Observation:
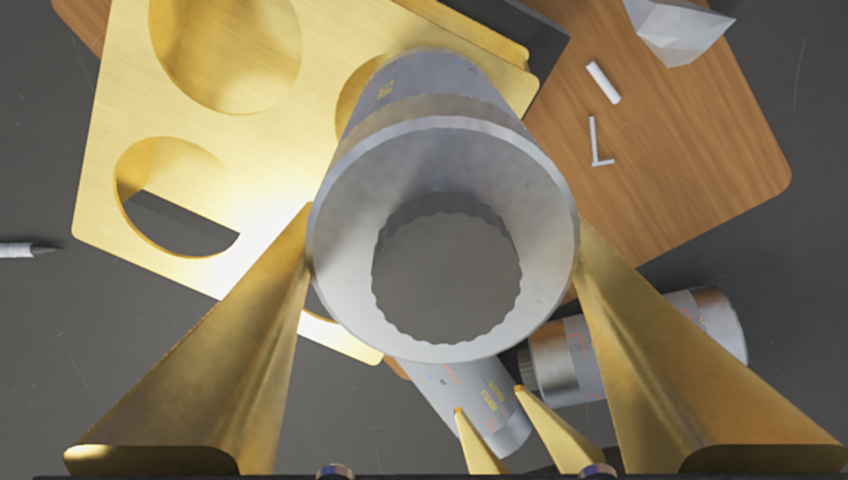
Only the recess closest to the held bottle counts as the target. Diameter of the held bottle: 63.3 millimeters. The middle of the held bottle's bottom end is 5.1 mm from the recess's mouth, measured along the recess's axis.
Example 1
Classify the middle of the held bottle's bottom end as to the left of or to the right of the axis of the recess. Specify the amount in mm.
Right, 7.4 mm
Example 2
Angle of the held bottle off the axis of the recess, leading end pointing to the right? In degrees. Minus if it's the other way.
-5
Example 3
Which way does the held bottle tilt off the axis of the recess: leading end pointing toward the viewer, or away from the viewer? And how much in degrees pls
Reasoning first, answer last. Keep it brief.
Leading end at [428, 119]
50 mm back along its center line: [431, 150]
If it were straight, that would be at [416, 159]
The difference has a component of 12.7 px toward the viewer
At about 2.56 px/mm, that's 12.7 / 2.56 = 5.0 mm
Its tail end leans asin(5.0 / 50) = 6° that way, so its leading end points away from the viewer
Answer: Away, 6°
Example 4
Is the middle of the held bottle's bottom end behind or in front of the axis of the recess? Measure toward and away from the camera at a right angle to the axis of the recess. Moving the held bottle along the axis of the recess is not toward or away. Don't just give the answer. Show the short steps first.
Leading end at [428, 119], recess at [408, 128]
Gap along the axis ≈ 5.1 mm
Pushed straight in, it lands at [429, 116]
Its miss has a component of 18.2 px toward the viewer
Scale that way ≈ 2.11 px/mm
Offset = 18.2 / 2.11 = 8.6 mm
Answer: In front
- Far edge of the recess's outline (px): [386, 192]
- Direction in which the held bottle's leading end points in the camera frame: [-0.02, -0.42, 0.91]
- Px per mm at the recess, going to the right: 2.2
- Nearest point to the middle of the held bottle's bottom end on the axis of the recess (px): [406, 131]
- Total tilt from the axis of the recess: 7°
